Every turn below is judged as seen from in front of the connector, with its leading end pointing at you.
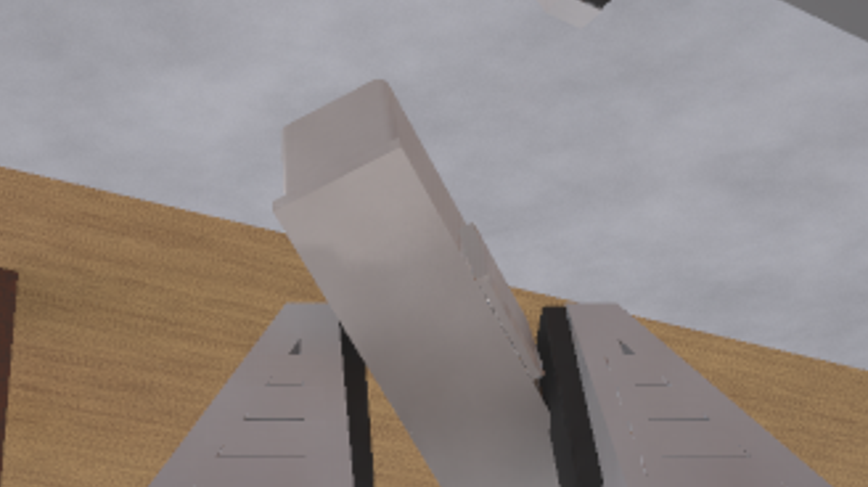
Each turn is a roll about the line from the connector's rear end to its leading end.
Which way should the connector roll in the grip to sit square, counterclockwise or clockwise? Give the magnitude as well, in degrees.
29° counterclockwise
